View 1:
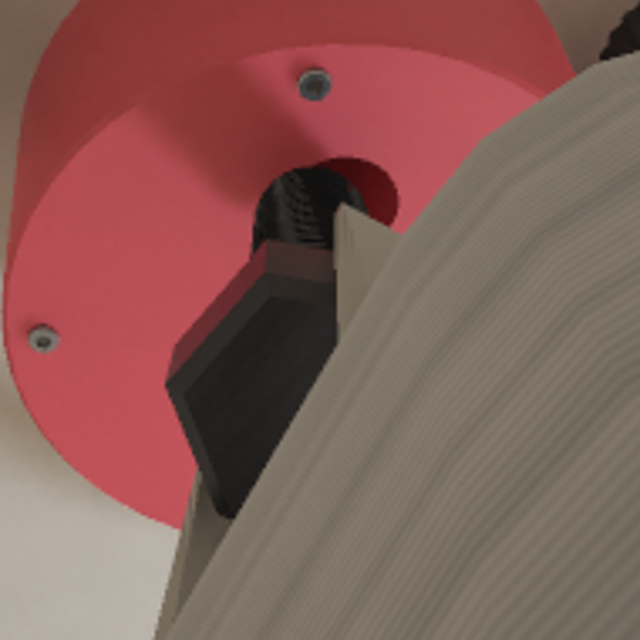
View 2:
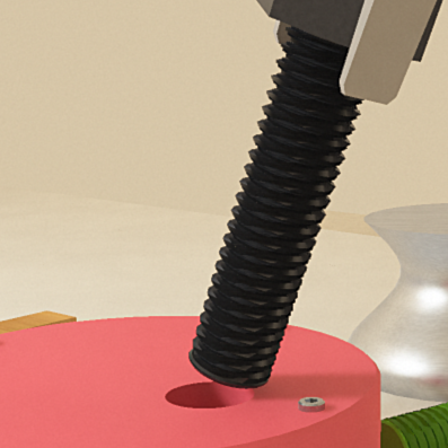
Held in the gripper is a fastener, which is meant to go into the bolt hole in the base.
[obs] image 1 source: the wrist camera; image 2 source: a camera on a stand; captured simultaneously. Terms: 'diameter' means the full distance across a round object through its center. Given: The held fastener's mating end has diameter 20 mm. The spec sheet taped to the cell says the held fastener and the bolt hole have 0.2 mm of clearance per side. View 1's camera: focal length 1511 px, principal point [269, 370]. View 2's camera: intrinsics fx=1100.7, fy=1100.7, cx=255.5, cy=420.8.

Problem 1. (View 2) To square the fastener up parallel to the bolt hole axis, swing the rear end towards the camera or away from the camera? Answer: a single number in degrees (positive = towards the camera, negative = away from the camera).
-10
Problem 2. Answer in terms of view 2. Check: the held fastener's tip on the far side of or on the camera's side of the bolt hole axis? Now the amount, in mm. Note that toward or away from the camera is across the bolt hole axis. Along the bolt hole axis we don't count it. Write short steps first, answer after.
View 2: leading end at [228, 368], bolt hole at [209, 394]
View 1: leading end at [311, 219], bolt hole at [341, 206]
Let g be the gap along the axis, d the offset away from view 2's camera, and s the offset to the right in view 2
s ≈ 4.5 mm
In view 2 it looks 5.8 mm out along the axis: 0.95 g + 0.3 d = 5.8
In view 1 it looks -5.6 mm across the axis (right is positive): -0.85 d - 0.53 s = -5.6
Solving: g = 4.9 mm, d = 3.8 mm
Answer: Far side, 3.8 mm
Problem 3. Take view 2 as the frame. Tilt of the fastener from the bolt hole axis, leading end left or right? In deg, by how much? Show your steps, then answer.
Leading end at [228, 368]
50 mm back along its center line: [295, 160]
If it were straight, that would be at [219, 144]
The difference has a component of 73.1 px right
At about 4.73 px/mm, that's 73.1 / 4.73 = 15.5 mm
Its rear end leans asin(15.5 / 50) = 18° that way, so its leading end points left
Answer: Left, 18°
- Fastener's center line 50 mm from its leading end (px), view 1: [313, 305]
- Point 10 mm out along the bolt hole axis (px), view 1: [347, 238]
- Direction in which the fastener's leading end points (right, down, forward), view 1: [0.02, -0.34, 0.94]
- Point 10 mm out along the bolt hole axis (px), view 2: [207, 352]
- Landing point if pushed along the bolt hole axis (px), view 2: [229, 388]
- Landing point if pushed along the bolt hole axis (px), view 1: [308, 204]
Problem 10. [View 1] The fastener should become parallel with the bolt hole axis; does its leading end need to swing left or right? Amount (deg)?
Left, 1°
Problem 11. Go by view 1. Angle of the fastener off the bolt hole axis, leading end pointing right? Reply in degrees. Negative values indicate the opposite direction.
1
